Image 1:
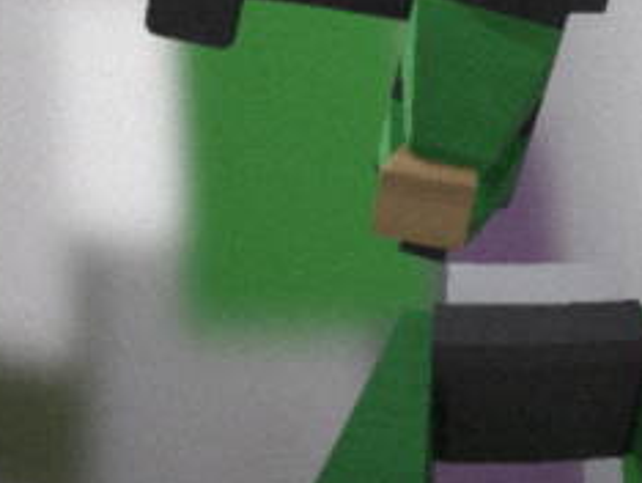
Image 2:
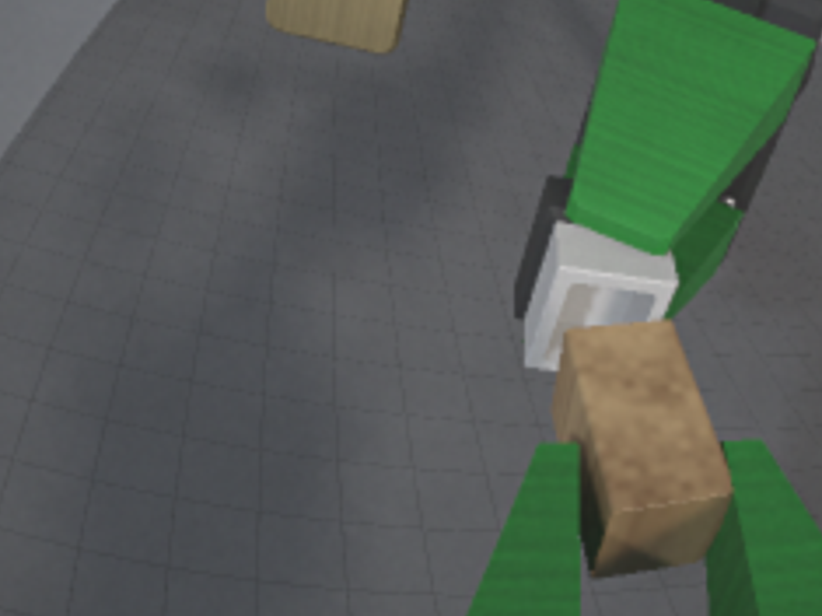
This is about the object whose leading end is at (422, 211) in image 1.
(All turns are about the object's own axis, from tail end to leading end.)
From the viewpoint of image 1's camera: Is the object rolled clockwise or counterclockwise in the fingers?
Counterclockwise
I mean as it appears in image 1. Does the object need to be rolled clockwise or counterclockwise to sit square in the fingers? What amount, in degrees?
Clockwise, 6 deg
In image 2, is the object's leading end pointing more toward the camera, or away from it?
Away
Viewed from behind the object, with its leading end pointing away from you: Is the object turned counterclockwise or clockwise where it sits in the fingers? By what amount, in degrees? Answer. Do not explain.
Clockwise, 6 deg
